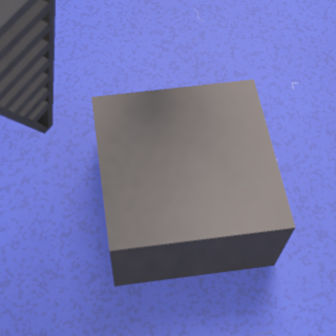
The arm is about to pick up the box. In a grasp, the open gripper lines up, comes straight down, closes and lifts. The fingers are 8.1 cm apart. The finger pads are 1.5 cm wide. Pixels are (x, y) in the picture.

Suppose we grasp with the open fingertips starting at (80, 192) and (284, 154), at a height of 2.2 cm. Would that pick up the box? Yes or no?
Yes
